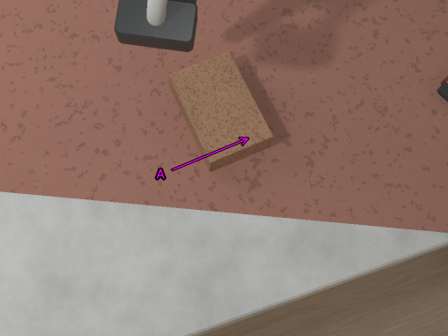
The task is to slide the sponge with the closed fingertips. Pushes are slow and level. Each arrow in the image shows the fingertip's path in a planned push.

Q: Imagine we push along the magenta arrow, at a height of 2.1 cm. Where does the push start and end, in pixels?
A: From (172, 169) to (247, 138)

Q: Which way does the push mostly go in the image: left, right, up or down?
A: right

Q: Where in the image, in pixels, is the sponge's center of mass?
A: (219, 110)

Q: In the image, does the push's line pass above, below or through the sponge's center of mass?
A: Below it

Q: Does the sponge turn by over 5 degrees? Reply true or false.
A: true
